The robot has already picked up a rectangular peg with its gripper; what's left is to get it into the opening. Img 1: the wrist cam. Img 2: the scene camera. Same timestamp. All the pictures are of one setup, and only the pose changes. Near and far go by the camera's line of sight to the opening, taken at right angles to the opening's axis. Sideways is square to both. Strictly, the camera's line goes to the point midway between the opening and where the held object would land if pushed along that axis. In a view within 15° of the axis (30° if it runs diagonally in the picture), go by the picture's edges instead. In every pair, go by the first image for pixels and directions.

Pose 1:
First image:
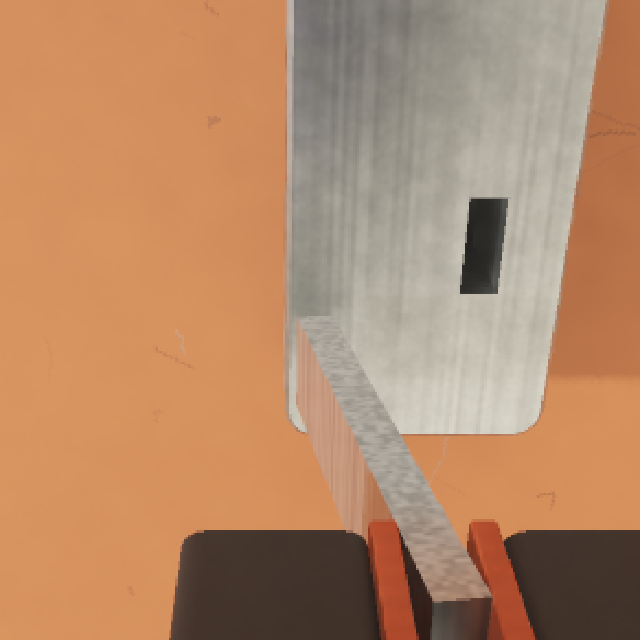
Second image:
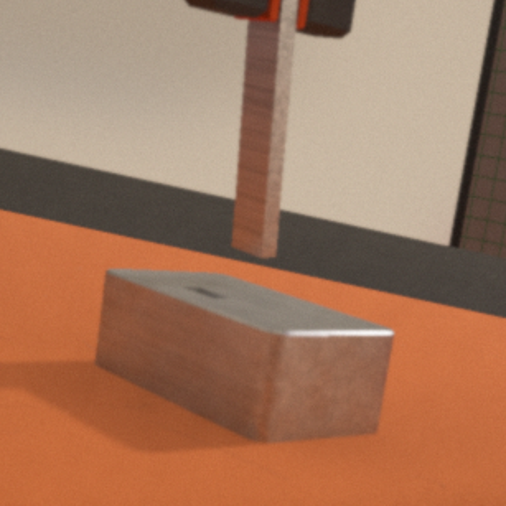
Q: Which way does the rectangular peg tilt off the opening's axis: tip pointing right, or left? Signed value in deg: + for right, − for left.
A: -8
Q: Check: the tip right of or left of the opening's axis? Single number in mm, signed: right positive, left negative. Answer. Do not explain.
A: -20.9
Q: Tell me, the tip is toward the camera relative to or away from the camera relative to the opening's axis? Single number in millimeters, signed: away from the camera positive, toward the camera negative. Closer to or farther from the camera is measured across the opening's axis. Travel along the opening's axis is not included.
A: 4.1
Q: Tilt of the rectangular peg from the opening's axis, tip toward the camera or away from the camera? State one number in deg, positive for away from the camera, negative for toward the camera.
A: 1

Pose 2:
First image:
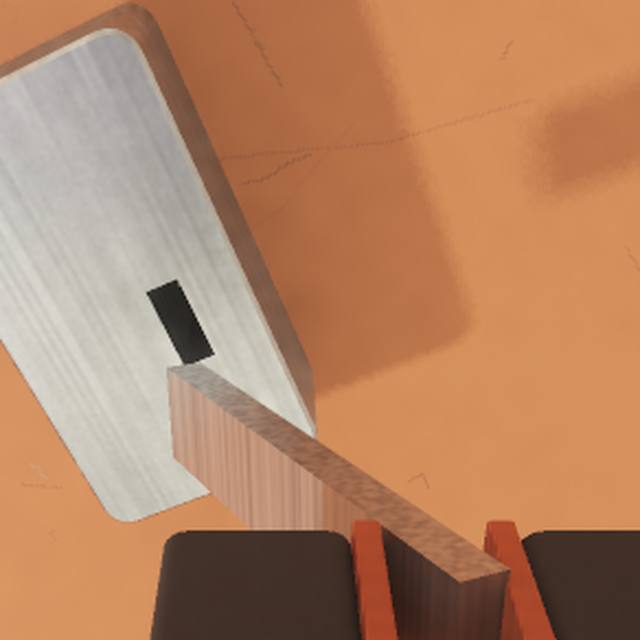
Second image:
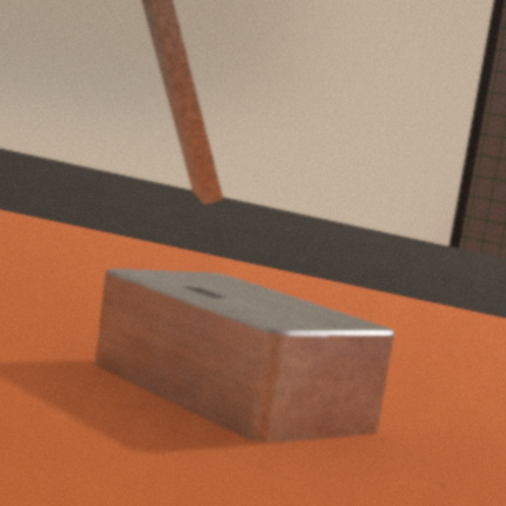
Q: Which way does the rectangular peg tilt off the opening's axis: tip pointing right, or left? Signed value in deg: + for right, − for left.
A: -22
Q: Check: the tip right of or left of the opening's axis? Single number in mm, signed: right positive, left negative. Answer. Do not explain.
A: 2.2
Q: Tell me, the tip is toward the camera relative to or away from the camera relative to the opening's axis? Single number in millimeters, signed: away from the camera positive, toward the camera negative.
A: 2.1
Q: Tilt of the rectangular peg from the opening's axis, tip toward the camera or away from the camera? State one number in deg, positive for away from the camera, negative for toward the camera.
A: 14

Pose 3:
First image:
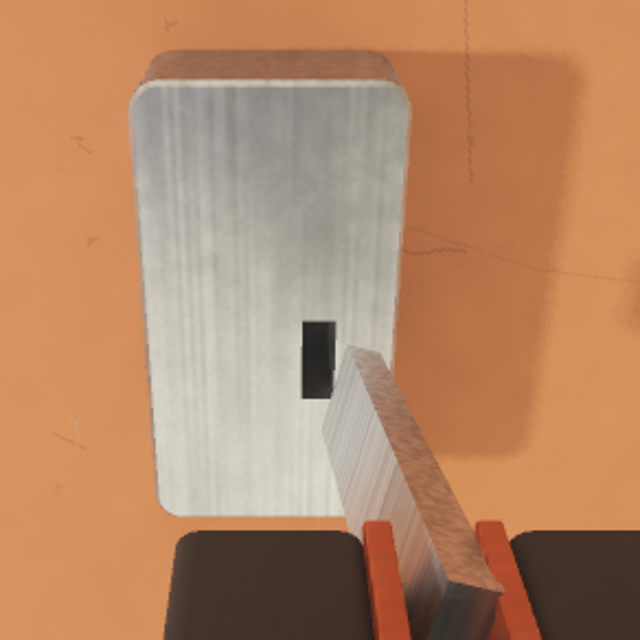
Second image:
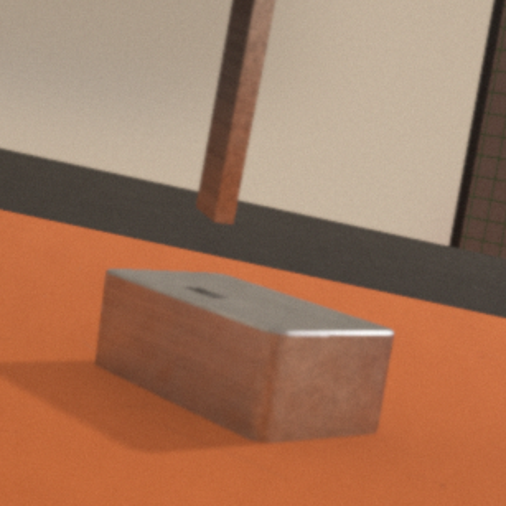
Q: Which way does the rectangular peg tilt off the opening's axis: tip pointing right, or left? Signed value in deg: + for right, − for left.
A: -4
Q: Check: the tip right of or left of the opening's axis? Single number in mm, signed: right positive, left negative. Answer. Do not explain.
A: 3.3
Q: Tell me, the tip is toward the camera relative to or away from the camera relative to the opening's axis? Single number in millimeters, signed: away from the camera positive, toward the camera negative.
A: -2.6
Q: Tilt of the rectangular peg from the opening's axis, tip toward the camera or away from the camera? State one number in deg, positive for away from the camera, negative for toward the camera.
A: 8

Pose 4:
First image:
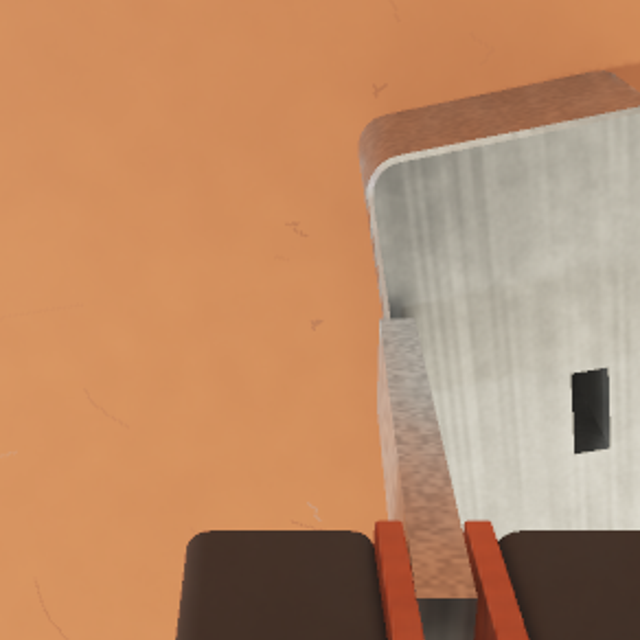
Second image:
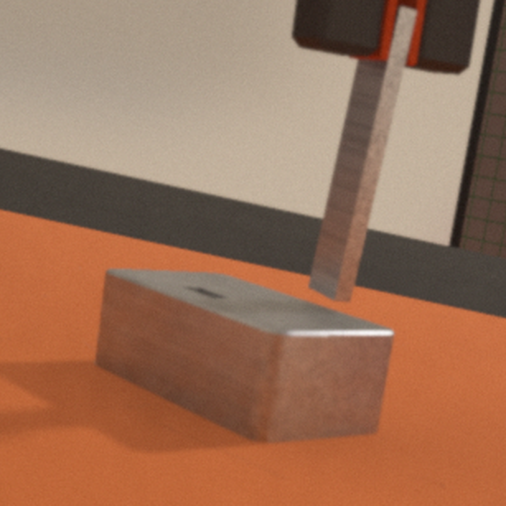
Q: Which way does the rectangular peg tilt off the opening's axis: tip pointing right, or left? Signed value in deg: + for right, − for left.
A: 0
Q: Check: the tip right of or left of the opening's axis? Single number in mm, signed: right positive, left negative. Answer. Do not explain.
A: -18.2
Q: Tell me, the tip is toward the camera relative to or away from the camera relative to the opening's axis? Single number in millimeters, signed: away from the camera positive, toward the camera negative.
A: -16.0
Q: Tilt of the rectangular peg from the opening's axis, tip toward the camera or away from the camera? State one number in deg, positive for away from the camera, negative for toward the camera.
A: 4

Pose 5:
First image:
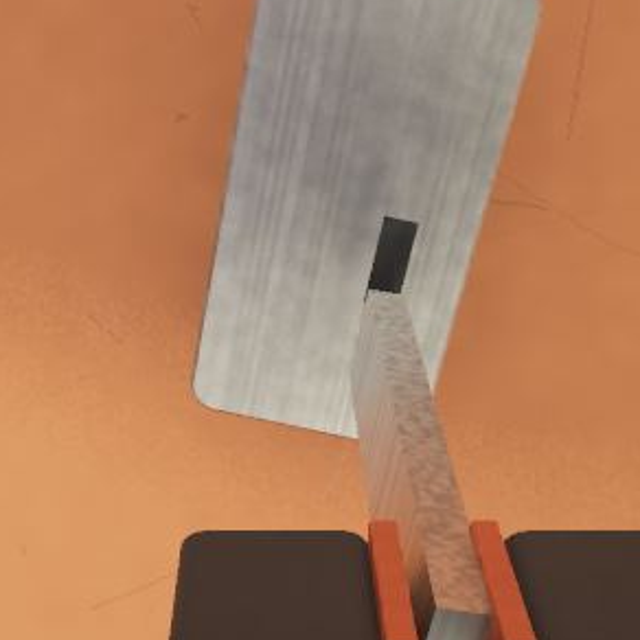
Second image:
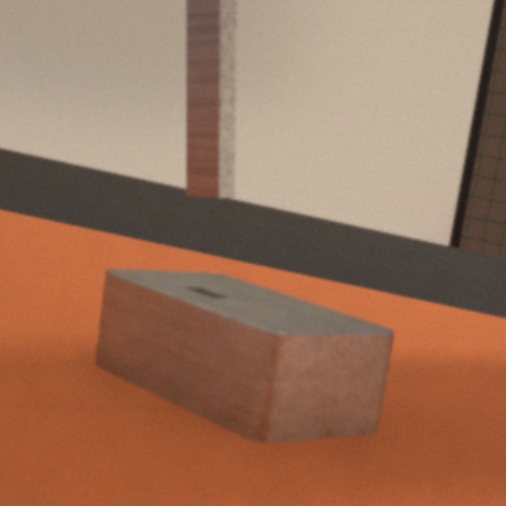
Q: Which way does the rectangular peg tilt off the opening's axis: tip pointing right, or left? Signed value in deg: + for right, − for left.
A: -4
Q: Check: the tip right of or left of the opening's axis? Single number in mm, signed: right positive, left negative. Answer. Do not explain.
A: -2.0
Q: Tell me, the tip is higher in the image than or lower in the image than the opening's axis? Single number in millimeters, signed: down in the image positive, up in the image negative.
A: 4.1
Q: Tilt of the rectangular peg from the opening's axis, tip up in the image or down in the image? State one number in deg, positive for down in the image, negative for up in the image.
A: -7

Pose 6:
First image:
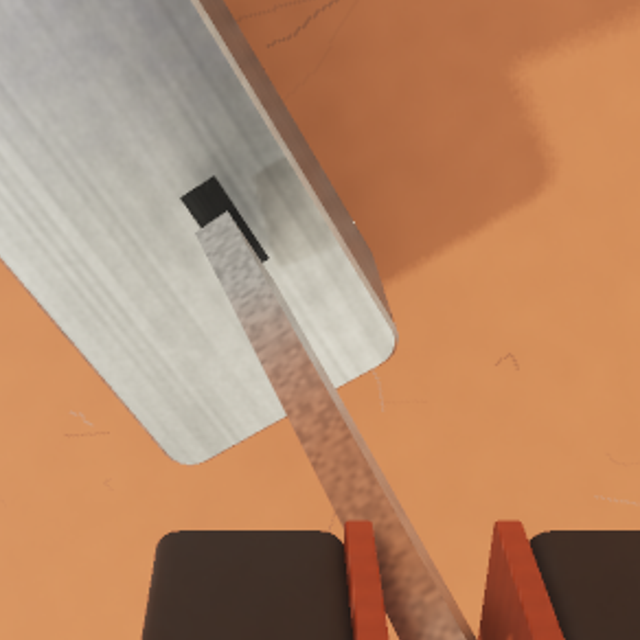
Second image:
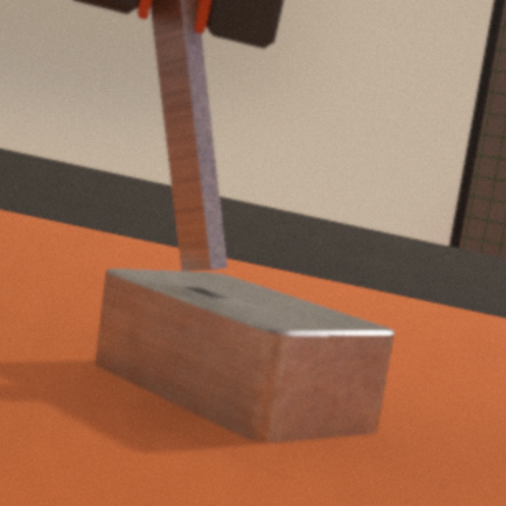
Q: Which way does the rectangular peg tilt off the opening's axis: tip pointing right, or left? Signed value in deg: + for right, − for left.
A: -13
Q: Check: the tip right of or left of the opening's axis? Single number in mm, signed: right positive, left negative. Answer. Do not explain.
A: 0.8
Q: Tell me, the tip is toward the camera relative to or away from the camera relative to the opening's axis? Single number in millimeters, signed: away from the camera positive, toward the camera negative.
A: 1.3
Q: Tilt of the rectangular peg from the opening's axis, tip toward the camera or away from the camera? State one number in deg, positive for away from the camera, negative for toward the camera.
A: -7
